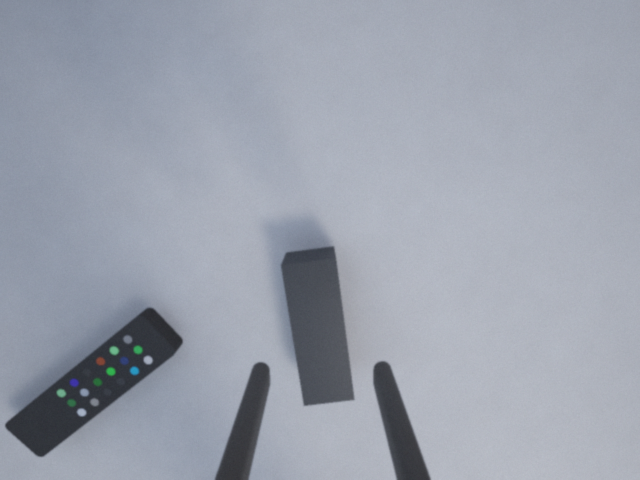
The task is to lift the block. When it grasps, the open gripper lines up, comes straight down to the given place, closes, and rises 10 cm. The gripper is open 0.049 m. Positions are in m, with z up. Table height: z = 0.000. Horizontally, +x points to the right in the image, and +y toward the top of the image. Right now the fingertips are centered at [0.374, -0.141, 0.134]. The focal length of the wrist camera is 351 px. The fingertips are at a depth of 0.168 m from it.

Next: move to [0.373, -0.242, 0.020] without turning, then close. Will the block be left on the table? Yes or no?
Yes
